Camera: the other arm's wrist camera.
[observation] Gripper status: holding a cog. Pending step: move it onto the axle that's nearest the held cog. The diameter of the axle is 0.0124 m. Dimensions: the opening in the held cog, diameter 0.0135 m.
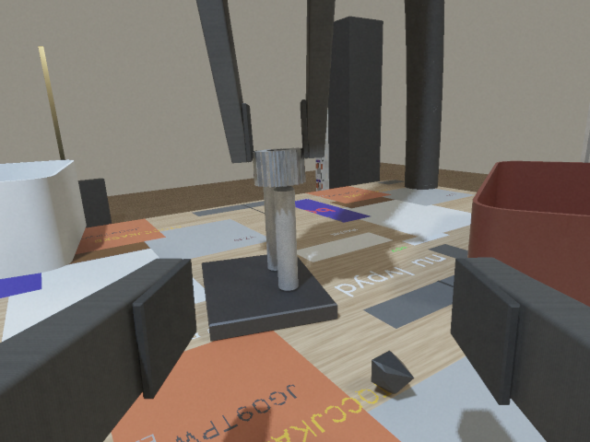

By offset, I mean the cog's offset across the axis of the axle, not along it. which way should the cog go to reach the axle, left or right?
right
